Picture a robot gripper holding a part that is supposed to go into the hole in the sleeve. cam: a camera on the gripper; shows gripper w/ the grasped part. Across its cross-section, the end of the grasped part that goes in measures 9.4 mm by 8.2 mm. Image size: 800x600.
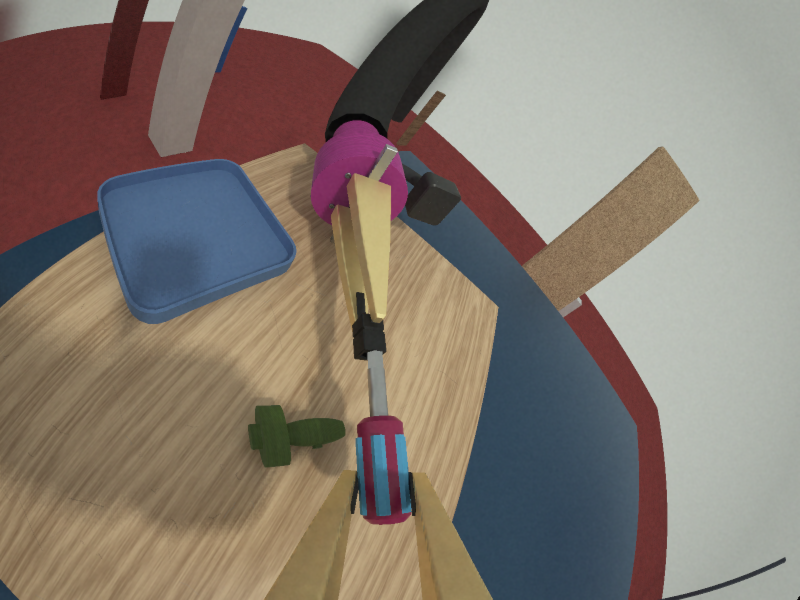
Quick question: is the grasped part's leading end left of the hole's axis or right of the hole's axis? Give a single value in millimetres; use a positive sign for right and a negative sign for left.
2.8

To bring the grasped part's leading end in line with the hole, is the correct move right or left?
Left

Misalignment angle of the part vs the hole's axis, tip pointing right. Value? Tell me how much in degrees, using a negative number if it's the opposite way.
1.5

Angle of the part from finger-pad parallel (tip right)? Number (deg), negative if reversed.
-6.1

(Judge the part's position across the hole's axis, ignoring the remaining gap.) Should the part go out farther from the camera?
Yes

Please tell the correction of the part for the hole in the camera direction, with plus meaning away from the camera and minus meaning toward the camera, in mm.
+4.9 mm

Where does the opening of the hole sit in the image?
(370, 355)

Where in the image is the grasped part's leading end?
(374, 352)

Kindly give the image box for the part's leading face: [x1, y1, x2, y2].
[368, 350, 381, 355]

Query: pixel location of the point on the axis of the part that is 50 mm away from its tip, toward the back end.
(381, 443)

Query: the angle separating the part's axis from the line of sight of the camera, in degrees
68.1 deg

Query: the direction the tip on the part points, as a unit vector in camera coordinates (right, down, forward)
[-0.08, -0.85, 0.53]

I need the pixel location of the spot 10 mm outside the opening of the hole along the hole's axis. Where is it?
(371, 372)

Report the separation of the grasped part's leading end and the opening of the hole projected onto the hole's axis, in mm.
0.4 mm

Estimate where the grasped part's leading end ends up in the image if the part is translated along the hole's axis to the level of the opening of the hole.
(374, 351)

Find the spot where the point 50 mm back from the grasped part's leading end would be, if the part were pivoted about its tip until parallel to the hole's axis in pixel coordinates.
(383, 443)
